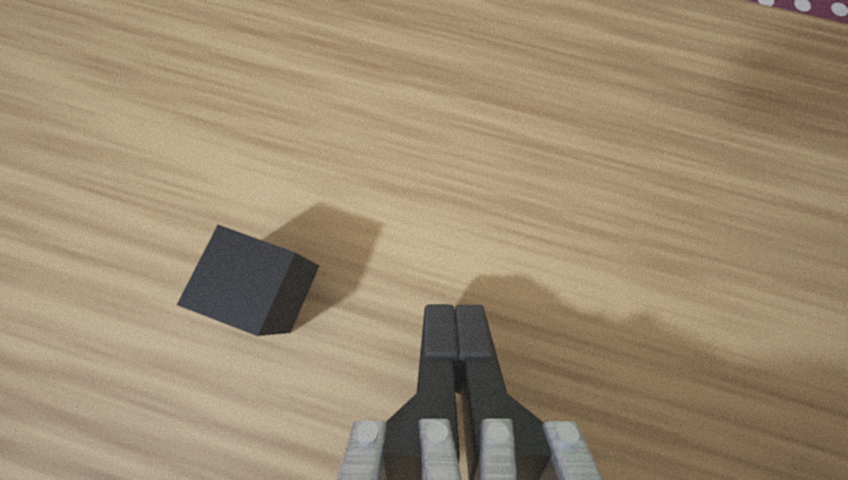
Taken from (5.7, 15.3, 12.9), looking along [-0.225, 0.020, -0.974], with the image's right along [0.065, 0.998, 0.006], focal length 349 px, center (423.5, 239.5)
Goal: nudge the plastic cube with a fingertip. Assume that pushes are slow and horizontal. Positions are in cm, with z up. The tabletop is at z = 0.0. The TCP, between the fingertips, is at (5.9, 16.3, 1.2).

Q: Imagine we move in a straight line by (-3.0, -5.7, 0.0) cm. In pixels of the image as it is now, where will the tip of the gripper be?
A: (279, 246)

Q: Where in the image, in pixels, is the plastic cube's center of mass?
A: (256, 282)

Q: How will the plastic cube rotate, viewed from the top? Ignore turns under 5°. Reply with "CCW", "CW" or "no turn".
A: CCW

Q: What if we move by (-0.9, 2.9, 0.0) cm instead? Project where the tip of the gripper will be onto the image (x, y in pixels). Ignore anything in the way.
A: (536, 291)

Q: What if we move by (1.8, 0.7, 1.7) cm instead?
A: (490, 393)
